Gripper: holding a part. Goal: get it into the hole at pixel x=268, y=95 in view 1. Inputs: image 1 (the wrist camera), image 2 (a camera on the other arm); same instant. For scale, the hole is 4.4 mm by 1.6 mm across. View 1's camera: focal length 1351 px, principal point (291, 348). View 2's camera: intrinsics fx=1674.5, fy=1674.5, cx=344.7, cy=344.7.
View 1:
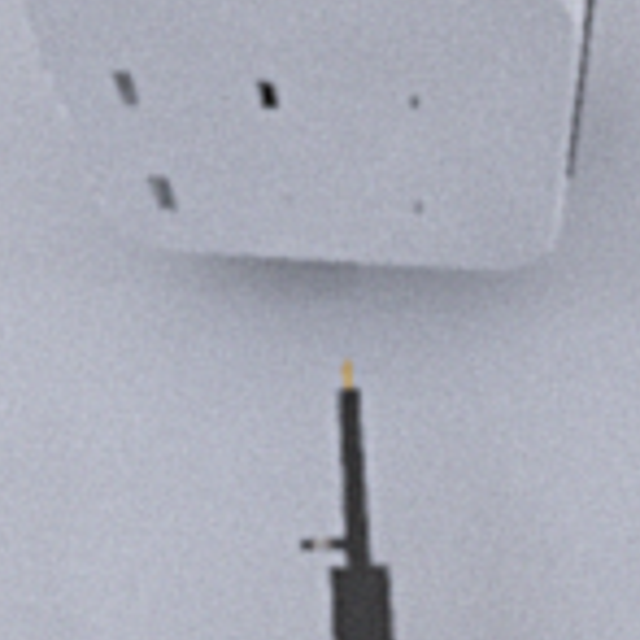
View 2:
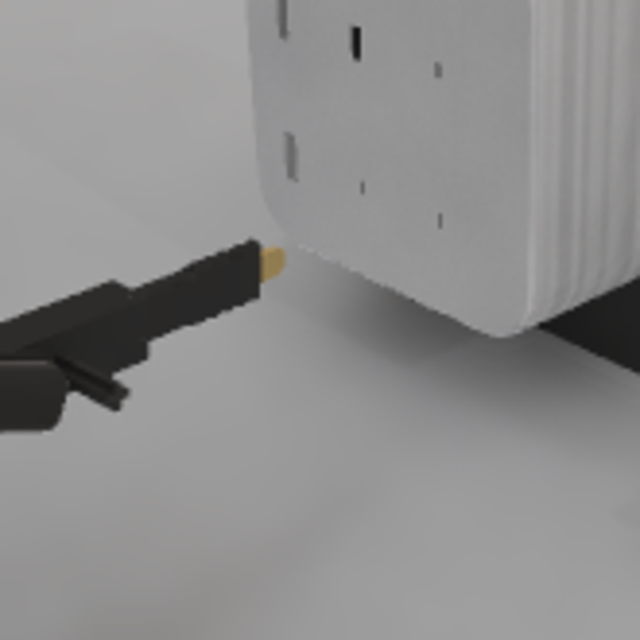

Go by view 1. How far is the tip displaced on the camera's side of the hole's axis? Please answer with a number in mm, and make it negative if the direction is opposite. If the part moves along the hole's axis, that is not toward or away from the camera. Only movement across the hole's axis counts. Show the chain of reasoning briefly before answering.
View 1: tip at (346, 364), hole at (268, 95)
View 2: tip at (283, 257), hole at (356, 43)
Let g be the gap along the axis, d the offset away from view 1's camera, and s the offset to the right in view 1
s ≈ 13.5 mm
In view 1 it looks 28.6 mm out along the axis: 0.8 g + 0.6 d - 0.03 s = 28.6
In view 2 it looks 23.6 mm across the axis (down is positive): 0.84 d + 0.55 s = 23.6
Solving: g = 21.8 mm, d = 19.3 mm
So: -19.3
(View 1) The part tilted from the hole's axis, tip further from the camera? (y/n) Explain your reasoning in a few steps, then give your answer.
If it were straight, the part would be seen about 64° from end-on
It's seen about 58° from end-on
Its rear end leans 64 - 58 = 6° nearer to the camera, so its tip points further from the camera
So: yes
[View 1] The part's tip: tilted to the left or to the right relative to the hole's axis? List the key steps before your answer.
Tip at (346, 364)
30 mm back along its center line: (360, 607)
If it were straight, that would be at (313, 614)
The difference has a component of 43.9 px to the right
At about 9.48 px/mm, that's 43.9 / 9.48 = 4.6 mm
Its rear end leans asin(4.6 / 30) = 9° that way, so its tip points to the left
So: left
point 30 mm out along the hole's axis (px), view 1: (225, 333)
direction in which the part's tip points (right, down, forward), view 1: [-0.03, -0.84, 0.54]
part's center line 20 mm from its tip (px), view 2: (173, 302)
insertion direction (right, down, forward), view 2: [0.77, -0.33, 0.55]
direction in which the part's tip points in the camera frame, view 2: [0.64, -0.31, 0.70]
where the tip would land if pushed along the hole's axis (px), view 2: (408, 209)
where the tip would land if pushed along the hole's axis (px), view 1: (367, 206)
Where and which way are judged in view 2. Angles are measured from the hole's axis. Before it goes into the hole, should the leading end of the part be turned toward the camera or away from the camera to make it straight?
toward
